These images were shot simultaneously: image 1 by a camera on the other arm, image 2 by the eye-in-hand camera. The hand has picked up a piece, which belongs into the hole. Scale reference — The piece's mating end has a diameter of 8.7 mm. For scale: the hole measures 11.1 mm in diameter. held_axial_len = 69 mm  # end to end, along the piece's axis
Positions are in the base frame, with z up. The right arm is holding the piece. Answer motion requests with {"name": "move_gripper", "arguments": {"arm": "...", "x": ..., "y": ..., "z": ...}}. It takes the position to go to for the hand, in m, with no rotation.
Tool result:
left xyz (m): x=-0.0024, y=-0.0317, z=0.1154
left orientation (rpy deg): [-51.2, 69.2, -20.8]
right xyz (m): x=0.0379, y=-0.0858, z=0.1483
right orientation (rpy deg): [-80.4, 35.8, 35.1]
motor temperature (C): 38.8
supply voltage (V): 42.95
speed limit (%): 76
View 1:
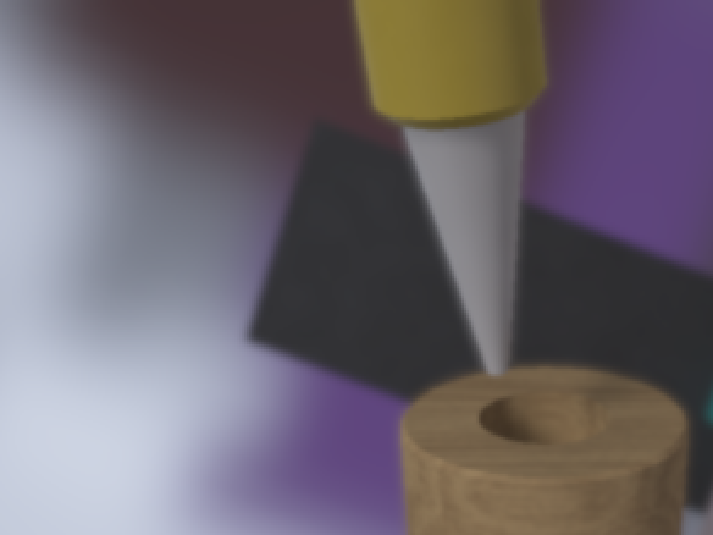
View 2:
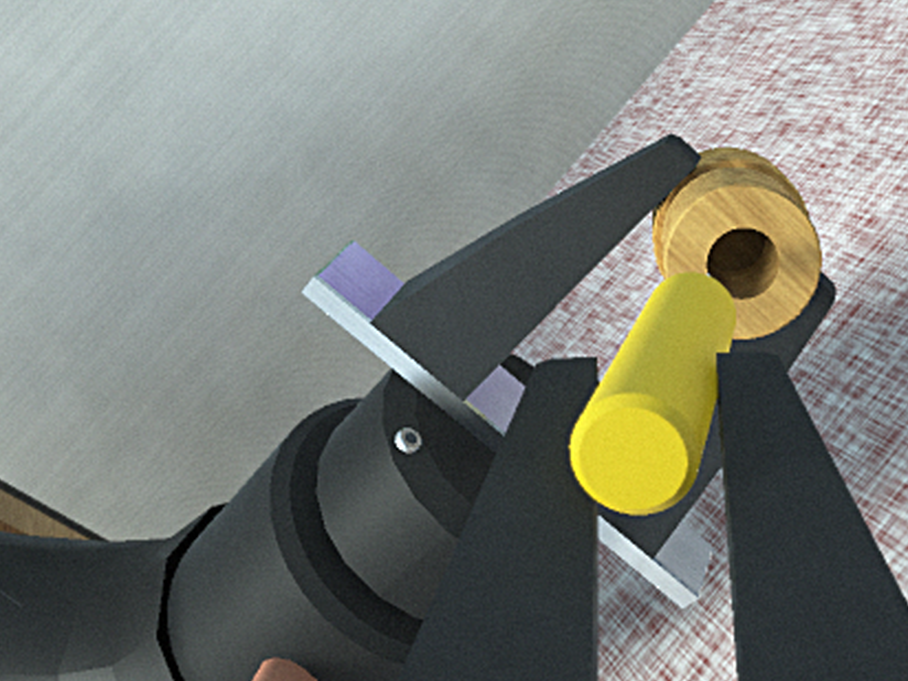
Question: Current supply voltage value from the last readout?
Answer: 42.95 V
